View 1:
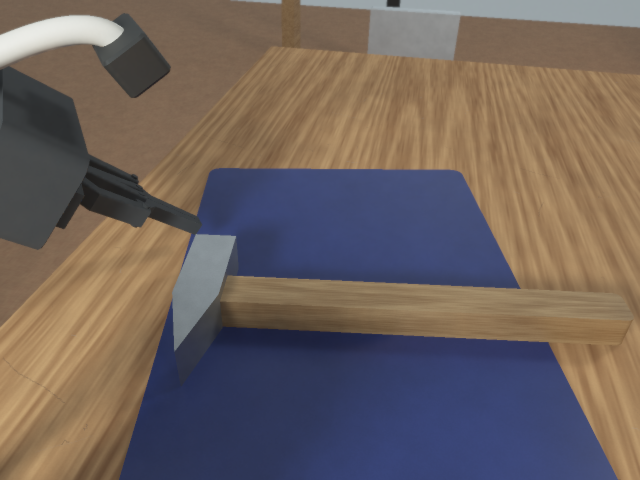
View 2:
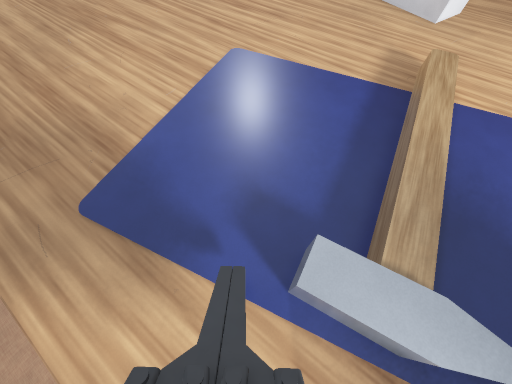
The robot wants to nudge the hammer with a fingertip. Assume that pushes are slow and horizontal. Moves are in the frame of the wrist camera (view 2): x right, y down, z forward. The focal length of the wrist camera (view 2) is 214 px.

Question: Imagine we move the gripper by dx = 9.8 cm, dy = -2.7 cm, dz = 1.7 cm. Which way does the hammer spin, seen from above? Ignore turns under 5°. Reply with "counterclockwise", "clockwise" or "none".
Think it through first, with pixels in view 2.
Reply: The push goes from [233, 273] to [409, 215].
In view 2, it goes mostly right.
The center of mass is at [391, 274].
The push's line passes above the center of mass.
Pushing right, above the center of mass, turns it clockwise.
Answer: clockwise

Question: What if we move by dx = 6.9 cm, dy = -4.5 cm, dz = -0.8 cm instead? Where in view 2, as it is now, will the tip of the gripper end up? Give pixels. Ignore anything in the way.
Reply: [385, 181]

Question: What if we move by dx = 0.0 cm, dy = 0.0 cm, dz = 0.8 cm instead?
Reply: [234, 267]

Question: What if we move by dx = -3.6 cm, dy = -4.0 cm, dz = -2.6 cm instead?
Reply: [128, 191]

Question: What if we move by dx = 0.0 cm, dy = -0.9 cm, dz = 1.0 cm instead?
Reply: [235, 249]

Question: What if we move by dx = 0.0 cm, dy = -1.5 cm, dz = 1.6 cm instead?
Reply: [236, 235]
